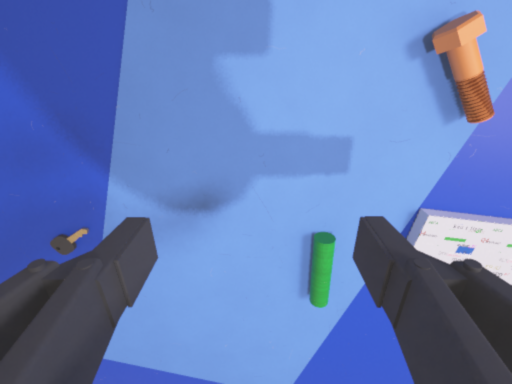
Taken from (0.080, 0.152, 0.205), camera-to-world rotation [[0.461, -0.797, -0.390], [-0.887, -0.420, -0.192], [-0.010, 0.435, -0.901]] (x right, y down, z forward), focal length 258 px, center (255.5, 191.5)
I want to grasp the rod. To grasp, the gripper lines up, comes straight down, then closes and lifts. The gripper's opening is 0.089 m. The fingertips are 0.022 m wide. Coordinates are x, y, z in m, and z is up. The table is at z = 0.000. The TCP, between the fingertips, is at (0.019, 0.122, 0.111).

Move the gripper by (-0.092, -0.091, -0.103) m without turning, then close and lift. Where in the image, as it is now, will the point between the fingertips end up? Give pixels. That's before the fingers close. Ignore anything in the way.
(294, 278)

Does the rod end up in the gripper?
Yes
